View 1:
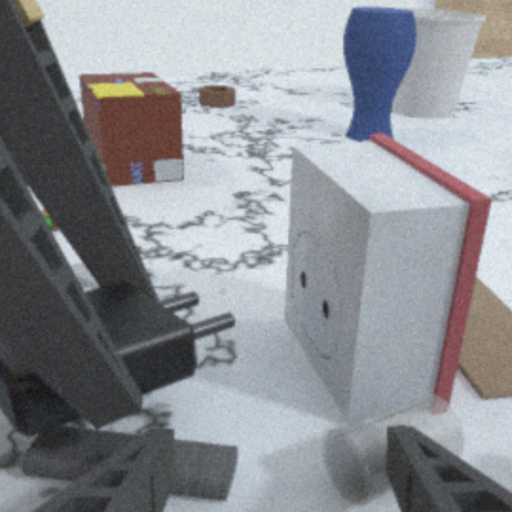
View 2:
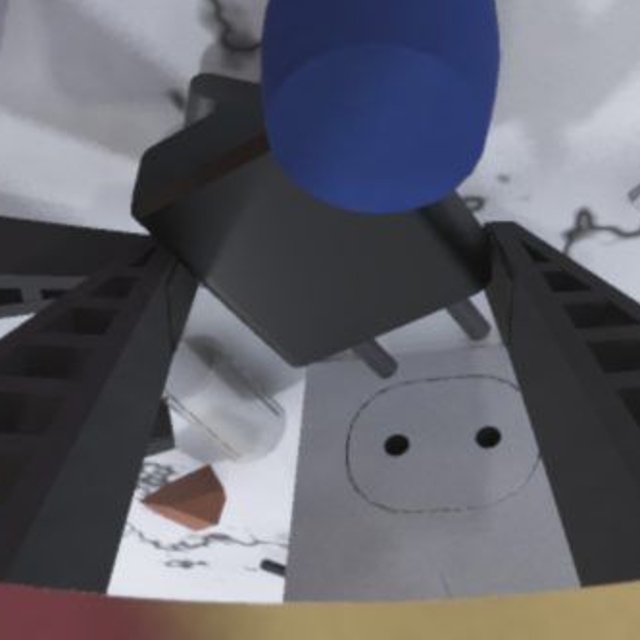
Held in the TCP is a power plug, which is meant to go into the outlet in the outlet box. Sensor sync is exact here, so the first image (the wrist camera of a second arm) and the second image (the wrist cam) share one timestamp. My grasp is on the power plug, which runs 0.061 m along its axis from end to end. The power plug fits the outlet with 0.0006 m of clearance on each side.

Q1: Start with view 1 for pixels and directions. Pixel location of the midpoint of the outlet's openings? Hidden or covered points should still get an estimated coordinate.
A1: [314, 294]
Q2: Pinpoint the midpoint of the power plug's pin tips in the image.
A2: [213, 308]
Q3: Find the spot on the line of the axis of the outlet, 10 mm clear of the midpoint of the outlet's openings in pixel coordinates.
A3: [281, 298]
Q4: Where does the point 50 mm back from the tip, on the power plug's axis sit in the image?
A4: [38, 363]
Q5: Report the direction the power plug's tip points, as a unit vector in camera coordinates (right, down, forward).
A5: [0.79, -0.28, 0.54]
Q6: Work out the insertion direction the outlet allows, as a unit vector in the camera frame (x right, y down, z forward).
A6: [0.95, -0.12, 0.28]
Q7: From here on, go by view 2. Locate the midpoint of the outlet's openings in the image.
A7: [442, 441]
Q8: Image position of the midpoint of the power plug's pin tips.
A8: [434, 352]
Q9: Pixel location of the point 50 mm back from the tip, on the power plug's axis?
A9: [276, 176]
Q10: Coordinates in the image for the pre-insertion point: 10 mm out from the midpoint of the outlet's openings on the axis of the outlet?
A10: [435, 417]
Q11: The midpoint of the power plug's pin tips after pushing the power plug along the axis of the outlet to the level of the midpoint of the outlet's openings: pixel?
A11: [453, 431]
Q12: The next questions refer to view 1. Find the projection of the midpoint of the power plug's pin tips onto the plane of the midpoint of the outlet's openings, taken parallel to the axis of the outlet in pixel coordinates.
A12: [310, 296]
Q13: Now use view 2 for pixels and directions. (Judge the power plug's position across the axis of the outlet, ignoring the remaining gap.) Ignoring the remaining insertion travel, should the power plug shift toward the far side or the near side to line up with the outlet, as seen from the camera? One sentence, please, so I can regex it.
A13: It should shift toward the near side.
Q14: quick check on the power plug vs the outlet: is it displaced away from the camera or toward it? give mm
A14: away from the camera, 1.6 mm
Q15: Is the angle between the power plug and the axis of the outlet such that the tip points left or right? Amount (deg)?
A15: right, 19°
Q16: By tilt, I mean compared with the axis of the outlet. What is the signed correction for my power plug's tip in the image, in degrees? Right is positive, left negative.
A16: -19°
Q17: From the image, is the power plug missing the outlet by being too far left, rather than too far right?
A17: No
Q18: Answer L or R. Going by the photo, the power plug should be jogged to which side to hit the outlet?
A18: L
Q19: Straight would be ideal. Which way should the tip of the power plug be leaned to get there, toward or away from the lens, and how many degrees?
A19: Away from the lens, 4°
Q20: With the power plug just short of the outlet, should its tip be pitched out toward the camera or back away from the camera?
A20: Back away from the camera
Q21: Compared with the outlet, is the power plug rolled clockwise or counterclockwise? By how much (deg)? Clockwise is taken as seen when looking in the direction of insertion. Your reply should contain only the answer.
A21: counterclockwise, 6°
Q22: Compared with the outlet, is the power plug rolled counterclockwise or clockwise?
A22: counterclockwise
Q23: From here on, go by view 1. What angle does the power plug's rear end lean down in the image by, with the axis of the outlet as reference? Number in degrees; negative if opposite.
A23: 10
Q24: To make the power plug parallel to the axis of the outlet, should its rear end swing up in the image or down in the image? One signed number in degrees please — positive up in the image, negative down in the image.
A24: 10
